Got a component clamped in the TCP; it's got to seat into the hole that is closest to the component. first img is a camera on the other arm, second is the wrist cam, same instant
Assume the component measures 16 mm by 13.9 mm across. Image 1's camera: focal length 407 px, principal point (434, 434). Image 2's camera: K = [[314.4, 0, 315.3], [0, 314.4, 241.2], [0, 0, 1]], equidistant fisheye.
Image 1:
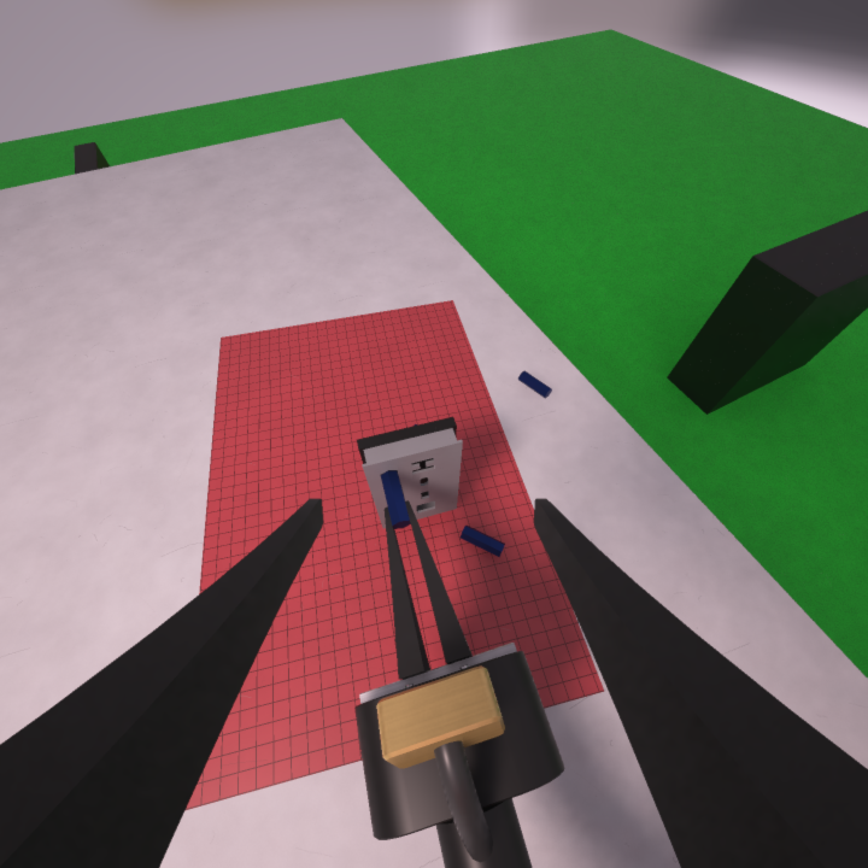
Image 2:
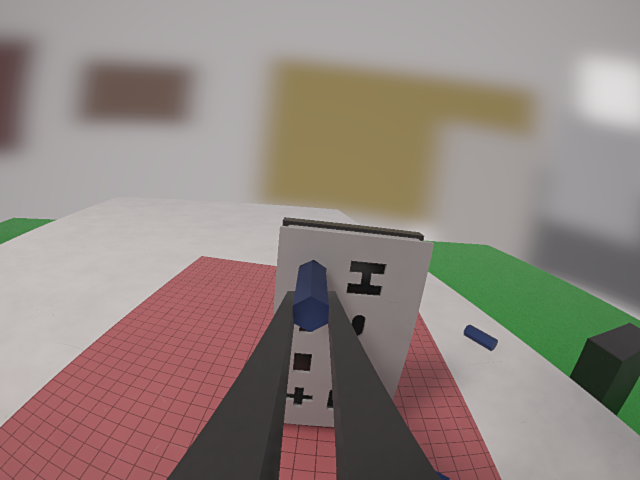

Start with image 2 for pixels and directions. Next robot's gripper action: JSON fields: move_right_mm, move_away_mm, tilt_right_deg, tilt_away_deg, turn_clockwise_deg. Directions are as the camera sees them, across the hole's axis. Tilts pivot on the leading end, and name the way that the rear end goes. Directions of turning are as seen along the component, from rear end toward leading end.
{"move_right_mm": 0.0, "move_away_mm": -0.1, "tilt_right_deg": 0, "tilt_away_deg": 0, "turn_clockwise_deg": 6}
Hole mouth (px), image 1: (389, 474)
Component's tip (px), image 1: (389, 475)
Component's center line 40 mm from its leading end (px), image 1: (400, 519)
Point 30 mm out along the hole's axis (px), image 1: (397, 507)
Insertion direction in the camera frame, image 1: [-0.27, -0.80, 0.53]
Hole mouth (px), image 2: (312, 274)
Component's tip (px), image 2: (312, 274)
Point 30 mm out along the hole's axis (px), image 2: (311, 298)
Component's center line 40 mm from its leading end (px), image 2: (311, 309)
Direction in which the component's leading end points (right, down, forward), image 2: [0.00, -0.25, 0.97]
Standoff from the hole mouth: 0 mm
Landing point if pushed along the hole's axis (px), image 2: (312, 274)
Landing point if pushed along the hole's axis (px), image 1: (389, 474)
